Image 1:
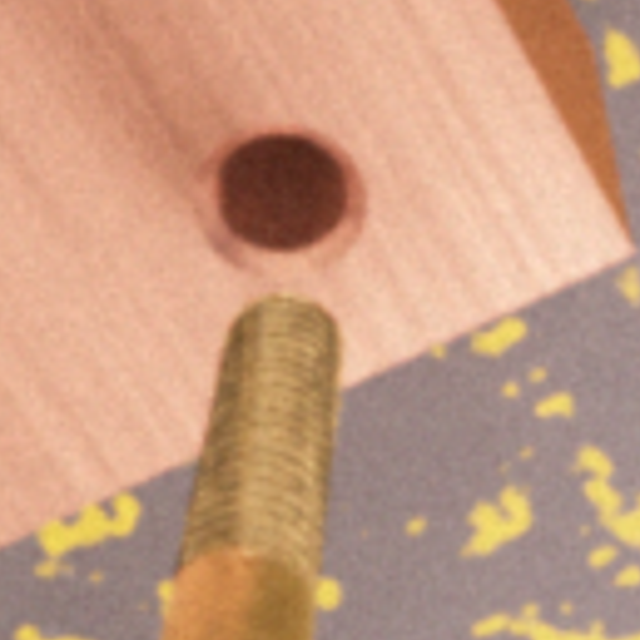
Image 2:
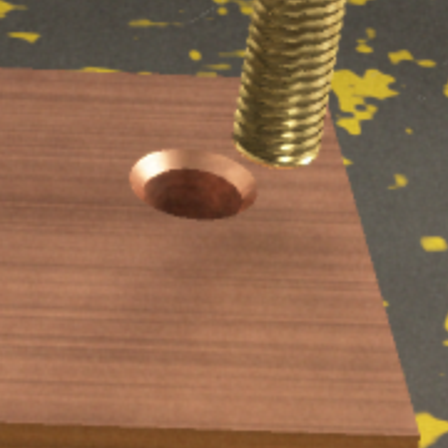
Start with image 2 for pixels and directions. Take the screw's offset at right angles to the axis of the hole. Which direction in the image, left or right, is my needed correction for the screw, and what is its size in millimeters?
Left, 10.1 mm
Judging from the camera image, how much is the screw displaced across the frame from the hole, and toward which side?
10.1 mm toward the right
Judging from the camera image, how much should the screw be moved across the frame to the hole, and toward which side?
10.1 mm toward the left
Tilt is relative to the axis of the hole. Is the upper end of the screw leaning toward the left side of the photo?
No
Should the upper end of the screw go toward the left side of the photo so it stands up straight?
Yes
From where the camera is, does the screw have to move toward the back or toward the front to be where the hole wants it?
back
